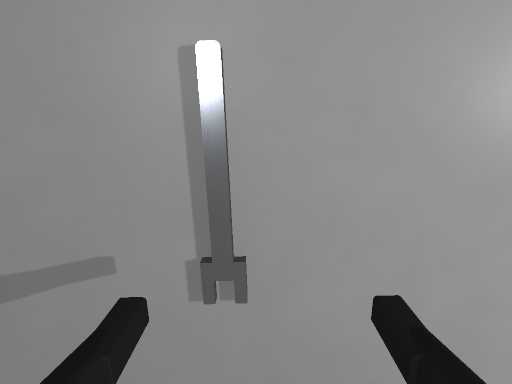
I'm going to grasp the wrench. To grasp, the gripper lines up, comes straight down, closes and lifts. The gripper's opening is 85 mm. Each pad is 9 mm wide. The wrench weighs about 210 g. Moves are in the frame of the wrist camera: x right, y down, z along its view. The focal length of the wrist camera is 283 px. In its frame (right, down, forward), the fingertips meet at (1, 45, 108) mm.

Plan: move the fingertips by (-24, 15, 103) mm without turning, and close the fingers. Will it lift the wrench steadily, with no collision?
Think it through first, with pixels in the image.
Open fingertips: (168, 272) and (282, 271)
Their height above the table: 4 mm
Way in: clear.
The fingers overlap it by 5 mm from their tips.
Width at the pads: 32 mm
Once gripped, the pads press on it head-on.
Weight: about 210 g
Center of mass: (219, 198), 58 mm horizontally from the middle of where it's gripped
The pads can hold that.
Answer: Yes

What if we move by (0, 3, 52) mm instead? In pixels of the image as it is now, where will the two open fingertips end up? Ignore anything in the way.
(183, 275) and (333, 274)

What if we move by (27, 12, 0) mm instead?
(218, 341) and (441, 339)

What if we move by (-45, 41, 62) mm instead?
(112, 334) and (253, 333)

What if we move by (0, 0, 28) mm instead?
(170, 284) and (347, 283)

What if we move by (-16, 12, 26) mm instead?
(134, 311) and (314, 310)

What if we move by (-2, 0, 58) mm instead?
(183, 268) and (328, 267)
